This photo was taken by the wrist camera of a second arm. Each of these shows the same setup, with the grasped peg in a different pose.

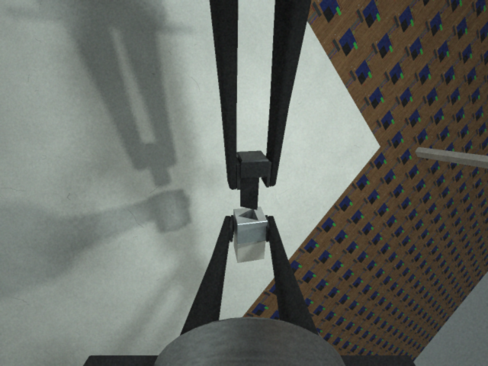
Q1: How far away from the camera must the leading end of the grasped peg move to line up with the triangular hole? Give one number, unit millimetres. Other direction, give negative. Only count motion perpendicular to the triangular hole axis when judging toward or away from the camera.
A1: 0.0

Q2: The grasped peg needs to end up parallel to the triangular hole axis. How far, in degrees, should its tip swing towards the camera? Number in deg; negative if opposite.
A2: 0

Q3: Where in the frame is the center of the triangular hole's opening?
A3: (249, 214)

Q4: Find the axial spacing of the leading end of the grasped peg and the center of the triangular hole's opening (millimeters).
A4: 9.0

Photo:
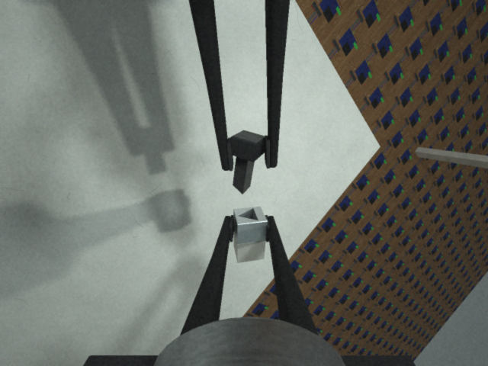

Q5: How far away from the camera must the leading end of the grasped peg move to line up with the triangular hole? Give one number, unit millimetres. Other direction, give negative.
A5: -3.7

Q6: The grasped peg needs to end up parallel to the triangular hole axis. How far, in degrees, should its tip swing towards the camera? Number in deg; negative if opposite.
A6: 3

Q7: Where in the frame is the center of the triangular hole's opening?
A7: (249, 214)

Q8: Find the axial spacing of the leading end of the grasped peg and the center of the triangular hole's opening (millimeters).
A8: 22.4

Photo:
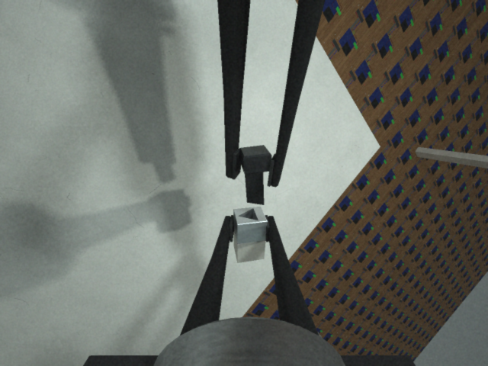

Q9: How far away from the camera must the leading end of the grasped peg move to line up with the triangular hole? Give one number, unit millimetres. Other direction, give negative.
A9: -1.7

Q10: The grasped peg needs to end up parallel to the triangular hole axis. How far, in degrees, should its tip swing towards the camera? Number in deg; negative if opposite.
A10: 1

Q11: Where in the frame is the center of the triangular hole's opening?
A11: (249, 214)

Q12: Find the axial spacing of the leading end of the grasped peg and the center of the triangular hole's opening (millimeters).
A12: 12.6

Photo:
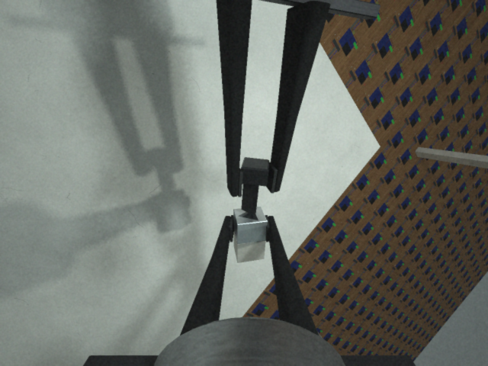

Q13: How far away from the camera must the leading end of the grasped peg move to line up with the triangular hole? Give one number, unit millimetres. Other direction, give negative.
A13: -1.5

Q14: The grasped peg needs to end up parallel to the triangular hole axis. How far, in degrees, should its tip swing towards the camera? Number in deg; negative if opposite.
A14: 1

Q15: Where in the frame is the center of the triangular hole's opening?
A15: (249, 214)

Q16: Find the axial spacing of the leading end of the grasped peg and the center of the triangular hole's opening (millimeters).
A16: 3.1

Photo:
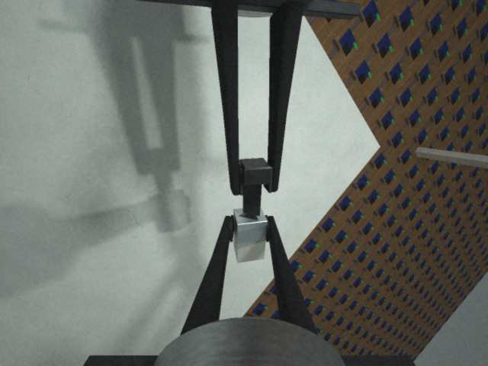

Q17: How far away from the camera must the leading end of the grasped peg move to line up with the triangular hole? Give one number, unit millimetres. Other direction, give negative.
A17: 0.2

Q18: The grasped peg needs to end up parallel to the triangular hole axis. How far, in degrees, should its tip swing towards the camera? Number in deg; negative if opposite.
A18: 0

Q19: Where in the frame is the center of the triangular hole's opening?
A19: (249, 214)

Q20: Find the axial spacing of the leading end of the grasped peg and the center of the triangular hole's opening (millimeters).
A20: 3.5

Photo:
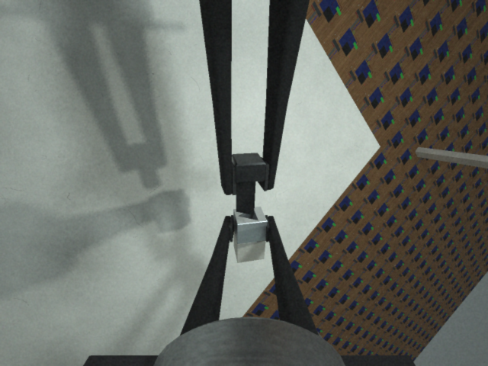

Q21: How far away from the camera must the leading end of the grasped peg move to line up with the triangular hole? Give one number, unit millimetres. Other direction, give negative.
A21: 9.0

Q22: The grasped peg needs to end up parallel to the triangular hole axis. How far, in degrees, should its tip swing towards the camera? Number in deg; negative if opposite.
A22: 0

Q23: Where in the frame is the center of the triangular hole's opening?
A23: (249, 214)

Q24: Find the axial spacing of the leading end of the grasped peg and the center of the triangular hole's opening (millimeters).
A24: 10.5

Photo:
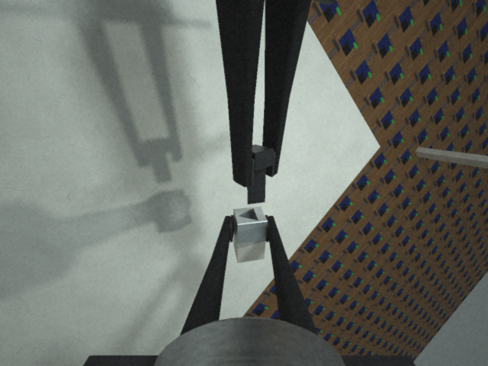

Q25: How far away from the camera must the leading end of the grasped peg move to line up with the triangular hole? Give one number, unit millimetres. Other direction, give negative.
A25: -1.8

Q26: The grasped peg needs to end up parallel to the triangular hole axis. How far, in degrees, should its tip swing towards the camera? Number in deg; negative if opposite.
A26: -5

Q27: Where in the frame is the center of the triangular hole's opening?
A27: (249, 214)

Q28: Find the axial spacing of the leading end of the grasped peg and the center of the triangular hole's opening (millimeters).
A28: 12.5

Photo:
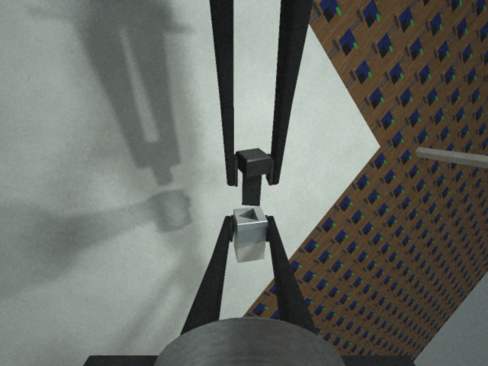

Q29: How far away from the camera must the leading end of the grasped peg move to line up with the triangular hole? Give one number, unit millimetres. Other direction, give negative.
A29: -3.3

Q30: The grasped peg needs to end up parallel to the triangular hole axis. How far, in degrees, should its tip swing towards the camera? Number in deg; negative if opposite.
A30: 2

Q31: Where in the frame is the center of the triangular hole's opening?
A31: (249, 214)

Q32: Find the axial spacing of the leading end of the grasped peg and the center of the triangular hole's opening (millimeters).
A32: 9.7
